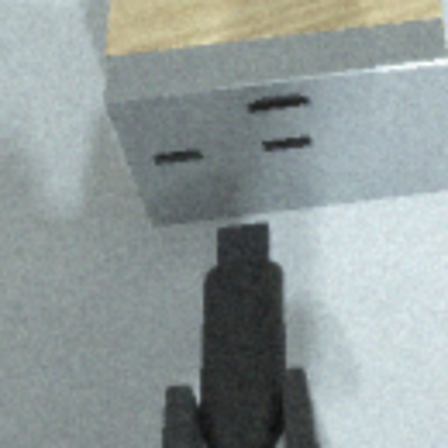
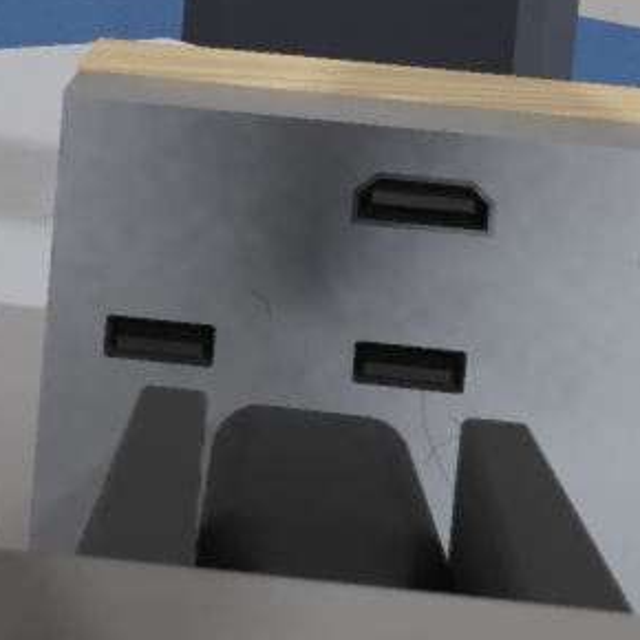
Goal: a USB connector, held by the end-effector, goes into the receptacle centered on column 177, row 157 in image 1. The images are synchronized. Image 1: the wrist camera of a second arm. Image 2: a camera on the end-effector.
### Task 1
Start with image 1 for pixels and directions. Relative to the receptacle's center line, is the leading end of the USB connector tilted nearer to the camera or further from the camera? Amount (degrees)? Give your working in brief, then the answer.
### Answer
If it were straight, the USB connector would be seen about 62° from end-on
It's seen about 52° from end-on
Its back end leans 62 - 52 = 10° nearer to the camera, so its leading end points further from the camera
=> Further, 10 deg
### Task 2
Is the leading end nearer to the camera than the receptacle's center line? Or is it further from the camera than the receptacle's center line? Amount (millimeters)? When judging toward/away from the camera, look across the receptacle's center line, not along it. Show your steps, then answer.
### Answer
Image 1: leading end at (244, 230), receptacle at (177, 157)
Image 2: leading end at (308, 433), receptacle at (159, 340)
Let g be the gap along the axis, d the offset away from image 1's camera, and s the offset to the right in image 1
s ≈ 16.3 mm
In image 1 it looks 16.8 mm out along the axis: 0.85 g + 0.53 d - 0.02 s = 16.8
In image 2 it looks 4.3 mm out along the axis: 0.34 g + 0.94 d - 0.02 s = 4.3
Solving: g = 22.1 mm, d = -3.1 mm
=> Nearer, 3.1 mm
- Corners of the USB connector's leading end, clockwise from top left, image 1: (217, 227), (268, 220), (270, 233), (220, 239)
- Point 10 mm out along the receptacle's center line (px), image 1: (176, 193)
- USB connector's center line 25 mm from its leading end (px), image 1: (243, 325)
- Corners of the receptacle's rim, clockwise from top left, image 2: (106, 313), (216, 325), (212, 368), (102, 356)
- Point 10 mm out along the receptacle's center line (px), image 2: (150, 373)
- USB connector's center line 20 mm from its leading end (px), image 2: (313, 487)
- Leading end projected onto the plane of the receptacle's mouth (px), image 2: (308, 353)
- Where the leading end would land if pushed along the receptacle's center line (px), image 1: (243, 148)
